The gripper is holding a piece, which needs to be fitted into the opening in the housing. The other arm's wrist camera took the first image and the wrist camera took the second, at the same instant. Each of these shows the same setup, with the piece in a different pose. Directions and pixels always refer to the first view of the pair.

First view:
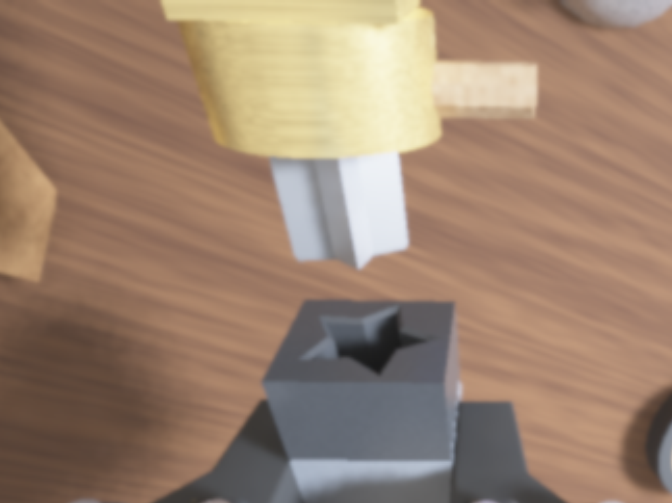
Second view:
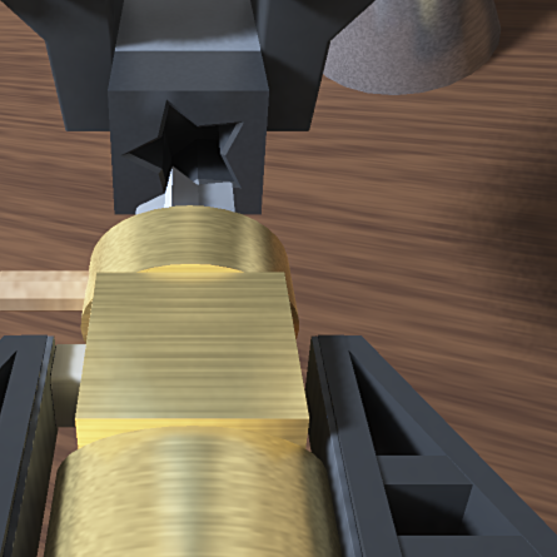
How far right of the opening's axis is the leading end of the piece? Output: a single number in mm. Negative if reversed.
0.0
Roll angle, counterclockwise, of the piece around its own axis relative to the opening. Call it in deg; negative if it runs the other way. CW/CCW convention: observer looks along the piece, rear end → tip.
0
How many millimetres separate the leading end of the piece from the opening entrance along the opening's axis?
11.6 mm

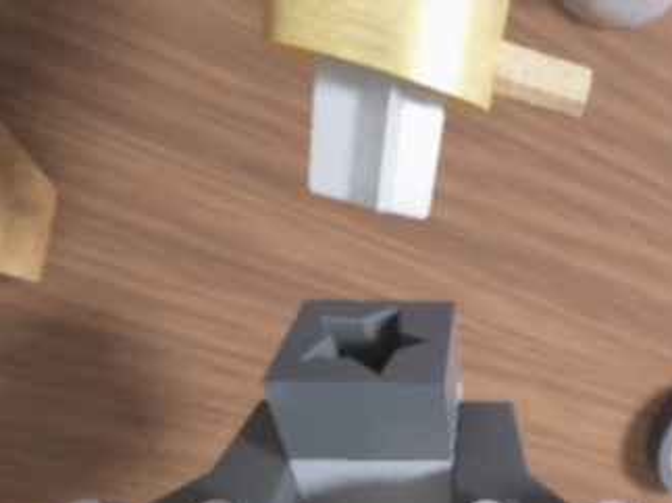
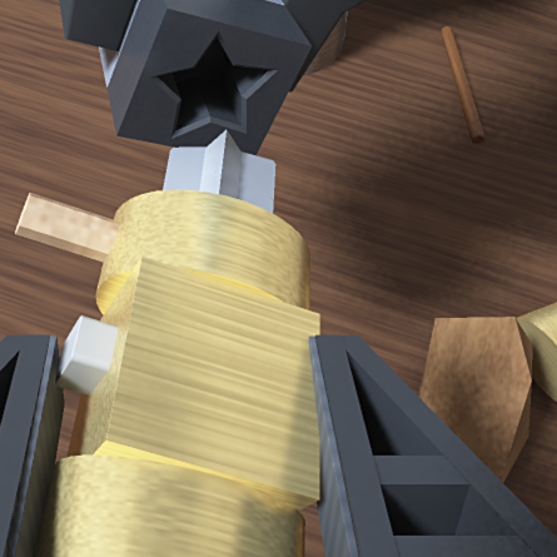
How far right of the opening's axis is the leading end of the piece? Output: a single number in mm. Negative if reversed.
2.6
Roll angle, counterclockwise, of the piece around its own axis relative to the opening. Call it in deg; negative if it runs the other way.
0
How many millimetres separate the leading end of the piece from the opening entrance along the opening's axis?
16.2 mm

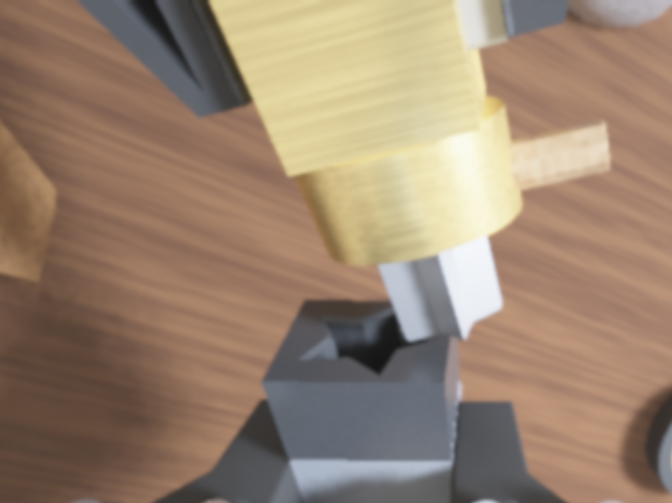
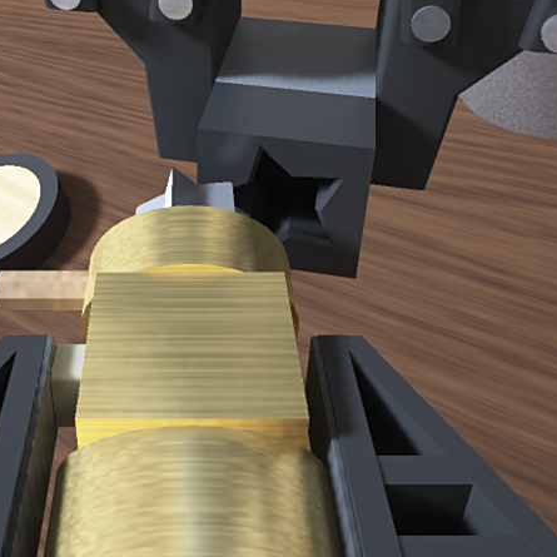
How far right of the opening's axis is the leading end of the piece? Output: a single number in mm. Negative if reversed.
10.9
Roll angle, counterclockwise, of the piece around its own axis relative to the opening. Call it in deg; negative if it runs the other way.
0
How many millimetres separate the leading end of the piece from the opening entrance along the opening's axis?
3.2 mm

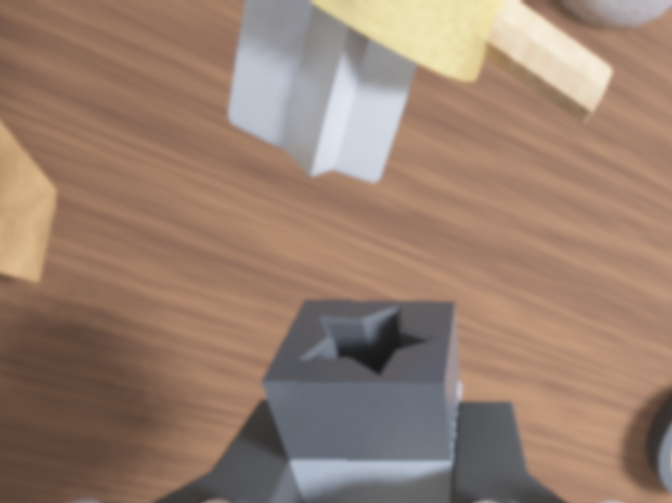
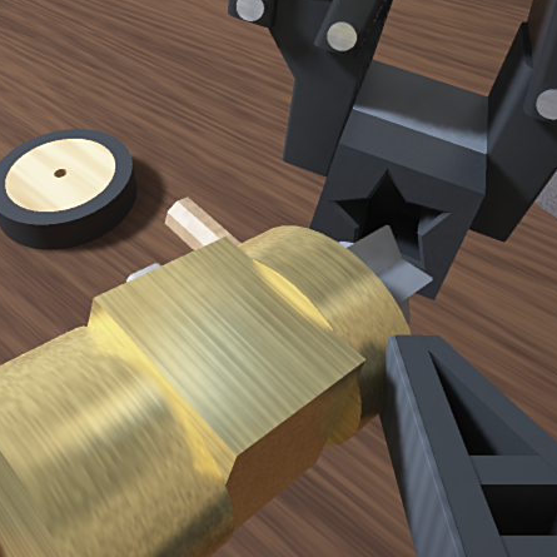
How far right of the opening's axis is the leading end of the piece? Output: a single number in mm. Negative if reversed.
-2.4
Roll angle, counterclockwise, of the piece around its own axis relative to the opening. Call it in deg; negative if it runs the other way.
-1
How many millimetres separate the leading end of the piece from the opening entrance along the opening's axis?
24.1 mm

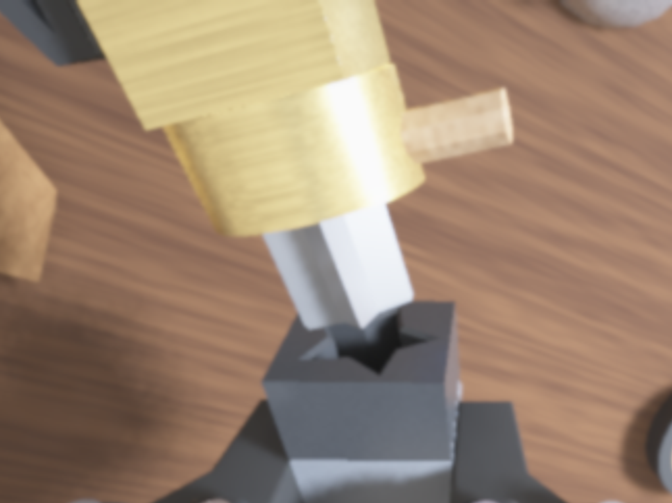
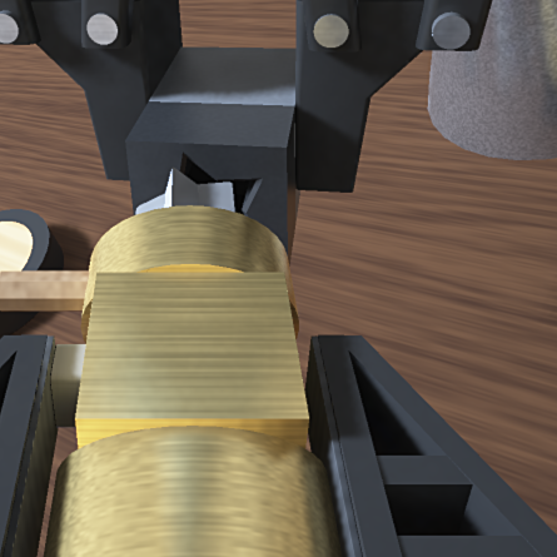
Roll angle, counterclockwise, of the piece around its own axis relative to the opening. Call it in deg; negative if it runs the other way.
-4
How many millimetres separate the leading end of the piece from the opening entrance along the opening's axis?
6.5 mm

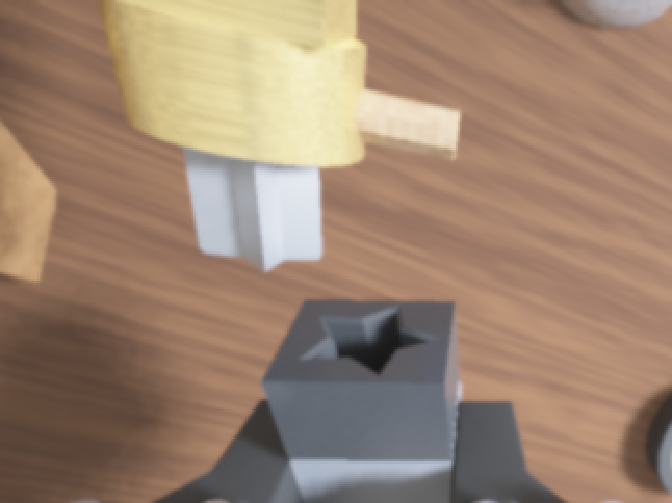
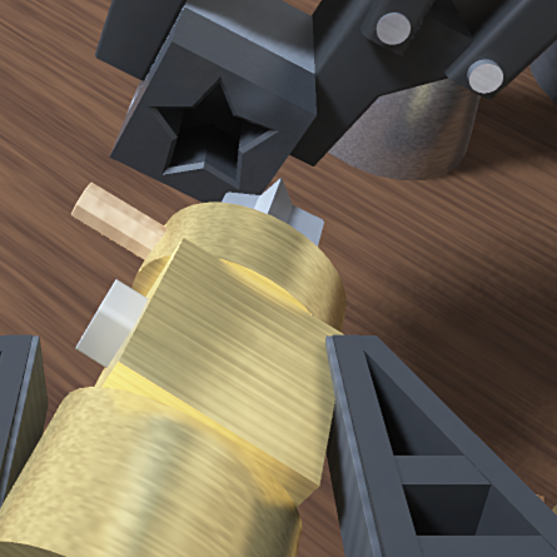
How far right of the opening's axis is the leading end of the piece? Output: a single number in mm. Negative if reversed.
-9.7
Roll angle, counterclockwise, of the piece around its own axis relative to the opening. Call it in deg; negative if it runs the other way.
1
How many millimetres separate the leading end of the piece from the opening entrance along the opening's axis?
11.3 mm
